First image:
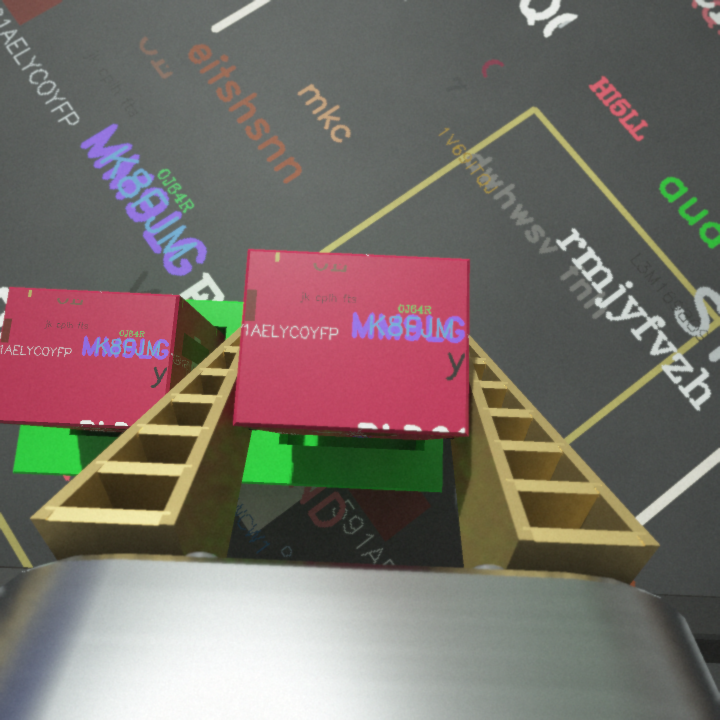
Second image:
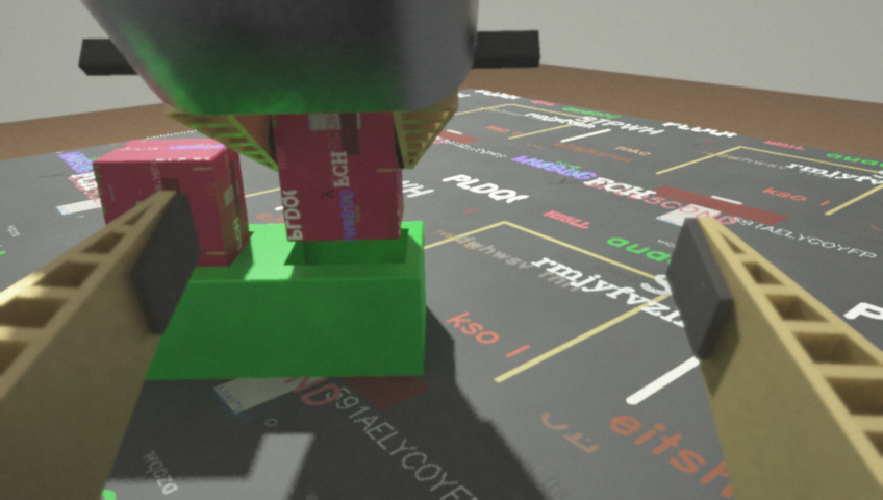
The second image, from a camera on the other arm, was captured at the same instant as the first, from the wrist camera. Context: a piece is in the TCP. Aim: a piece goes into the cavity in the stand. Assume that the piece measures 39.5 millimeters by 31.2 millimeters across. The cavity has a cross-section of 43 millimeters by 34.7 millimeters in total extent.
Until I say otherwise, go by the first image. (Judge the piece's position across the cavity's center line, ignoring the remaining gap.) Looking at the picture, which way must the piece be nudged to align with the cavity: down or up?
Down

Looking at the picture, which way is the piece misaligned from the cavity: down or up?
Up
